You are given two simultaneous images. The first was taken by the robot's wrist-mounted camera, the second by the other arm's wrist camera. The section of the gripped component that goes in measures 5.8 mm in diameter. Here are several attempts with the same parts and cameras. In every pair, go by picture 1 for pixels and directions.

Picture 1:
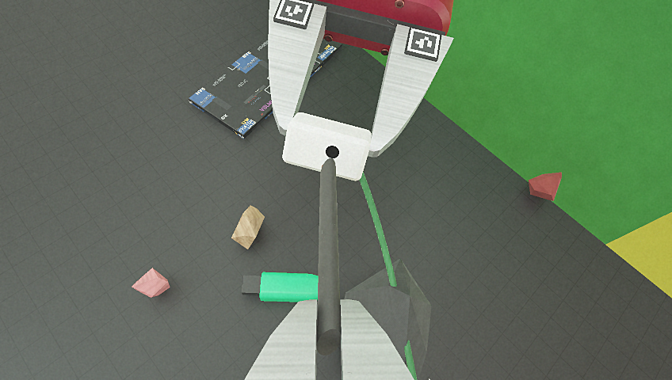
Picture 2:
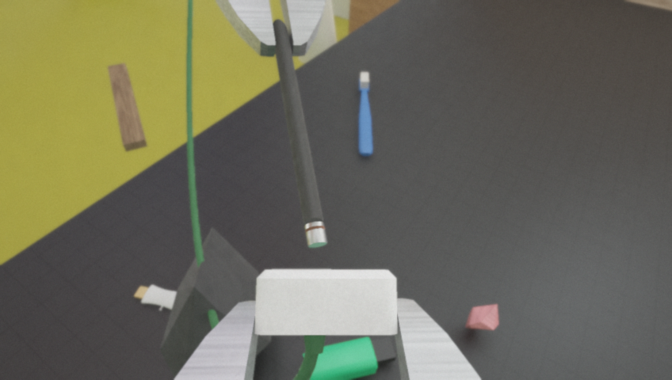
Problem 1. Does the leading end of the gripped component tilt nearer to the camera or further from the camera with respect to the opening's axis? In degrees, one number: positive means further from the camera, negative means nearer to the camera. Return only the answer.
-8.9
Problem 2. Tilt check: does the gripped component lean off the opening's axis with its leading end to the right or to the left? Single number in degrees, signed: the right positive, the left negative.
-12.0
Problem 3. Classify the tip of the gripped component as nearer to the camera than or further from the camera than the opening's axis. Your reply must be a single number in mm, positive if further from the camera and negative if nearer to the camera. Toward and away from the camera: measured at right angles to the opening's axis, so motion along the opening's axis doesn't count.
2.2
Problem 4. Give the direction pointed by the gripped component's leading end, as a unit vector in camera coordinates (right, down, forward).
[-0.02, -0.64, 0.77]
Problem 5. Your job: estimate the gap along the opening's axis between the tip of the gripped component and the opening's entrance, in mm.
7.2

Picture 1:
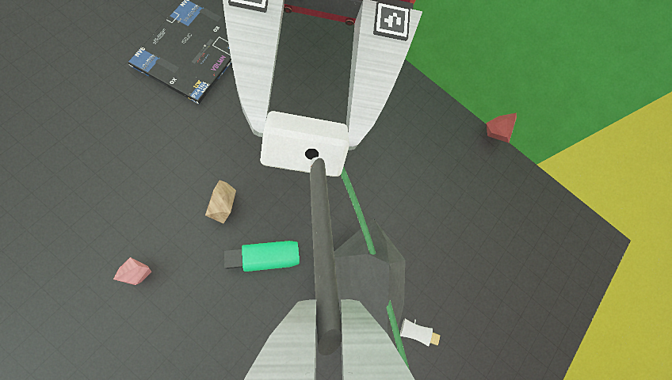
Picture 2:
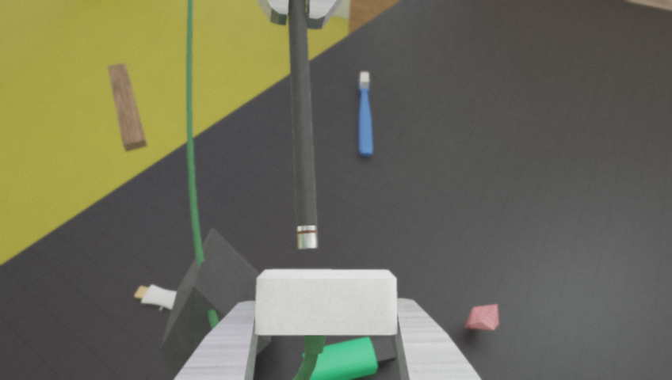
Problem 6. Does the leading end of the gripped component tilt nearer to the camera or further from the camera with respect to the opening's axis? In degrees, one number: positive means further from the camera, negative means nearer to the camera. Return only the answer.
0.0
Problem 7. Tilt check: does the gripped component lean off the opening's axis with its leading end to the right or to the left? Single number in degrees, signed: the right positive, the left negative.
-3.6
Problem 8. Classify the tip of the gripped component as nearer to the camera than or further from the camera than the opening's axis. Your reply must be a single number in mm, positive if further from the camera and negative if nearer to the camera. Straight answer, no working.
0.0
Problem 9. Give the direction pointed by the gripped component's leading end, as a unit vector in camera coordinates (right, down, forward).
[-0.08, -0.64, 0.76]
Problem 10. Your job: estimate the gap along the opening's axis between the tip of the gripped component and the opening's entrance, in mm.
6.1
